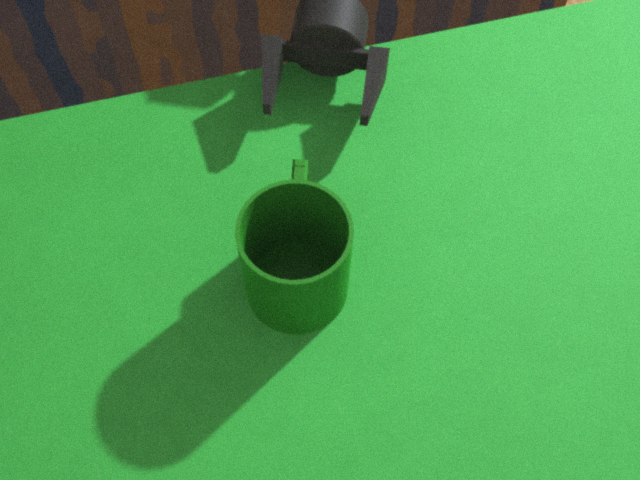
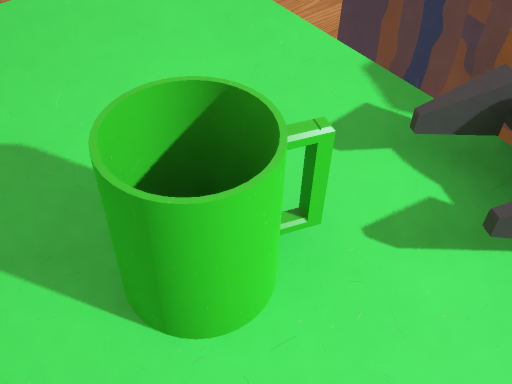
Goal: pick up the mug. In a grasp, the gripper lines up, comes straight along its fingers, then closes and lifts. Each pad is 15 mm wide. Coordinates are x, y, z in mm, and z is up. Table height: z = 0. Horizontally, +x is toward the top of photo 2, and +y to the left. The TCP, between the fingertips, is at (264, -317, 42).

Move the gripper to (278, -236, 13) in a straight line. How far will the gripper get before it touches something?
About 19 mm
